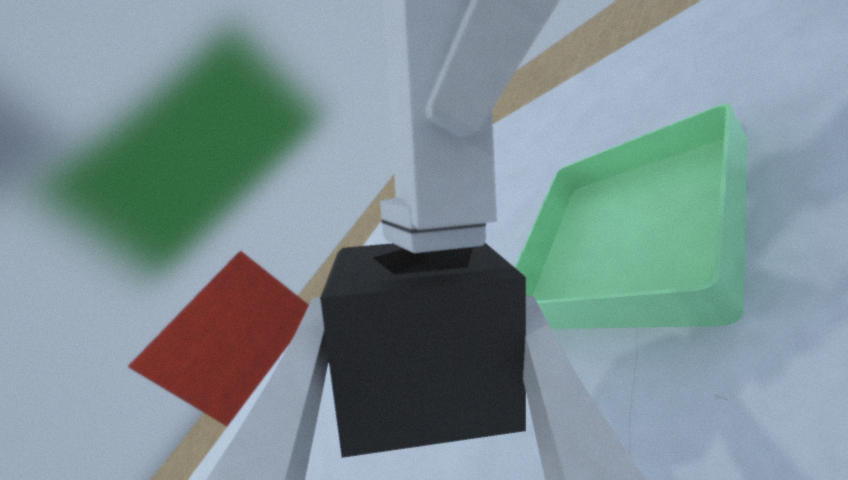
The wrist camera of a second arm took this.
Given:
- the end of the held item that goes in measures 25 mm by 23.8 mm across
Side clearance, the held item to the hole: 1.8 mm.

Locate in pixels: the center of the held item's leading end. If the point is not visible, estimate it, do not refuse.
[438, 238]
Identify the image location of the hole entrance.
[425, 257]
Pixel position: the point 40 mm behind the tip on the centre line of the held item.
[428, 51]
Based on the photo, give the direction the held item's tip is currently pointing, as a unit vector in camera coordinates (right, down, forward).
[0.06, 0.97, 0.23]
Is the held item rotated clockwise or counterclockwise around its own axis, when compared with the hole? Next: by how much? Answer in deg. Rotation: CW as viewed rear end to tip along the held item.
Counterclockwise, 4°
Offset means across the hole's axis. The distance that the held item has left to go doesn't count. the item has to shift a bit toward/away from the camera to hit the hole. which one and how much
away, 15.1 mm
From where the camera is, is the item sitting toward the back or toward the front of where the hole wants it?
front
